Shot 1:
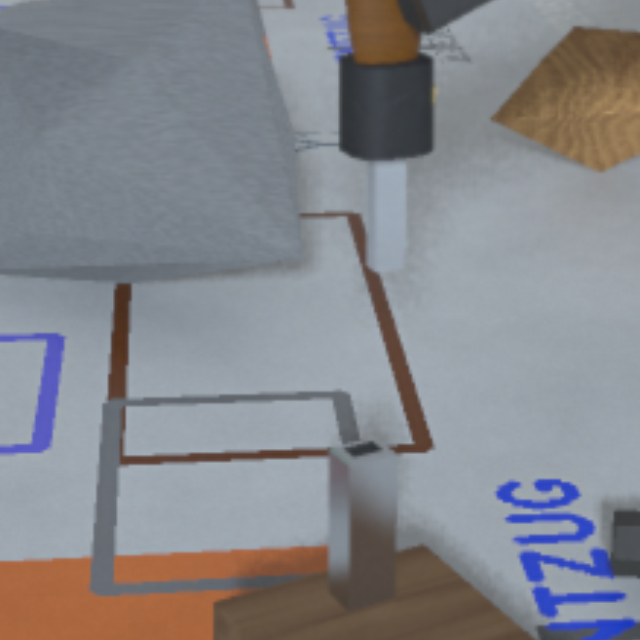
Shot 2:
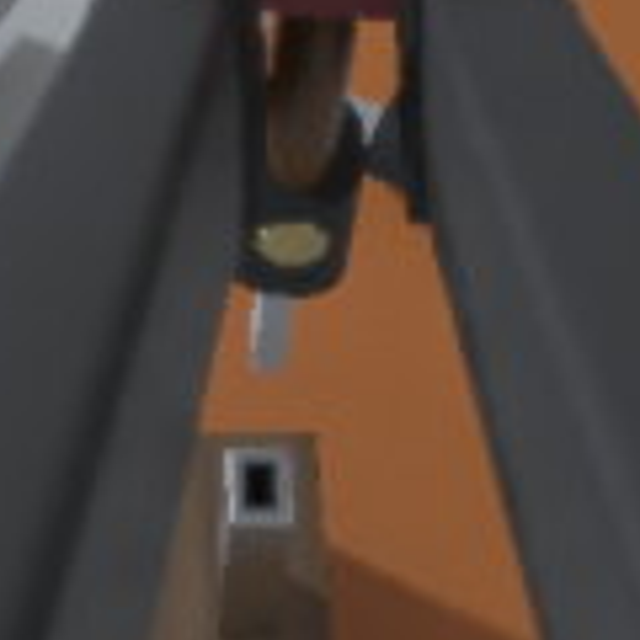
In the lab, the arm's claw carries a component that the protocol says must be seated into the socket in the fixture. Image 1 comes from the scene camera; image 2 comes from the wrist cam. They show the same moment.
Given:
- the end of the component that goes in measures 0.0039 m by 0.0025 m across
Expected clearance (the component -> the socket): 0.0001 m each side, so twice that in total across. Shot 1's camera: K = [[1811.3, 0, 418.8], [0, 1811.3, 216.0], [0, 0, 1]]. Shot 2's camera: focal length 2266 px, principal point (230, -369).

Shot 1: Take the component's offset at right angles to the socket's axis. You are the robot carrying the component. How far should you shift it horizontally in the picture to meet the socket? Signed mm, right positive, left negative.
-2.6 mm
